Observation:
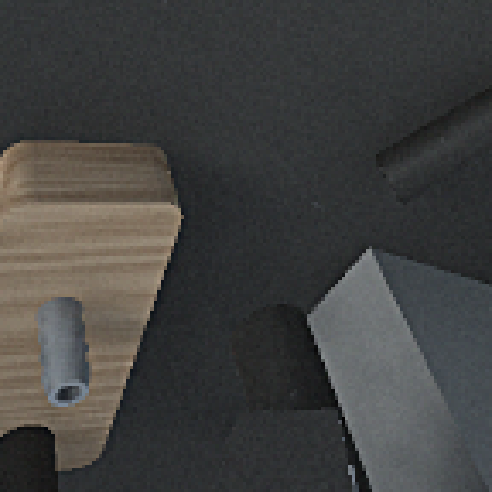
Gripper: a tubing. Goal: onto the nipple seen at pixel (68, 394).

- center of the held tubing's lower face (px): (268, 330)
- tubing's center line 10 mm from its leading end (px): (291, 399)
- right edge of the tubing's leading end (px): (306, 318)
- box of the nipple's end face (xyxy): [48, 381, 88, 406]
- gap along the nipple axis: 14.1 mm
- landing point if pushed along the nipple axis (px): (240, 248)
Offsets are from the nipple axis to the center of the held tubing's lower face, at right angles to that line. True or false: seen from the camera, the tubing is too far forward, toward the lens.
True
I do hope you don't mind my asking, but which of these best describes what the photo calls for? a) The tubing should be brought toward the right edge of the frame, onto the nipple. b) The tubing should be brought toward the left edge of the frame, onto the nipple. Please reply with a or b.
b
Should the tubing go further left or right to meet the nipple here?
left
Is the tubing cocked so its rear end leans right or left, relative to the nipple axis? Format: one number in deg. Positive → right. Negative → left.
0
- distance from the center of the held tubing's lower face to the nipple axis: 35.4 mm
